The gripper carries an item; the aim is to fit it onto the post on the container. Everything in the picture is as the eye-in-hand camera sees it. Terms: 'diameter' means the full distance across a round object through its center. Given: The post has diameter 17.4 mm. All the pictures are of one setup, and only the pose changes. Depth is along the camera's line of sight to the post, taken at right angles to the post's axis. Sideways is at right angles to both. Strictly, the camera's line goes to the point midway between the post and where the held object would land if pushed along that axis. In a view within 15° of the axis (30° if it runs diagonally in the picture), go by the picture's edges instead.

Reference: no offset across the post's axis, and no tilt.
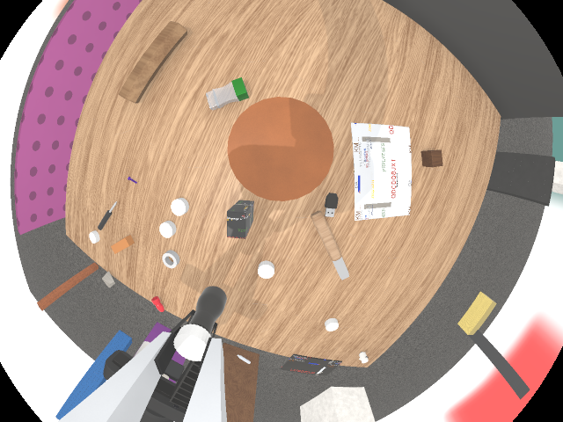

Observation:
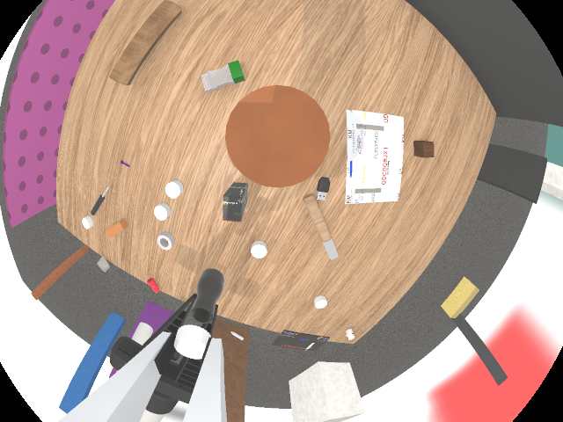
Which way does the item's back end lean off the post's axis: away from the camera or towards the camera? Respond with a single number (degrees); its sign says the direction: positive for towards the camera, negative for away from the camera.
-6
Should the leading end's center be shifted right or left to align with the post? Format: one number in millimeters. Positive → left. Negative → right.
-1
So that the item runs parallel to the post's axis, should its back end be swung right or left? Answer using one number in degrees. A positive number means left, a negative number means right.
+3
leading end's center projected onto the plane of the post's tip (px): (199, 317)
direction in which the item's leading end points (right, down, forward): [-0.17, -0.25, 0.95]
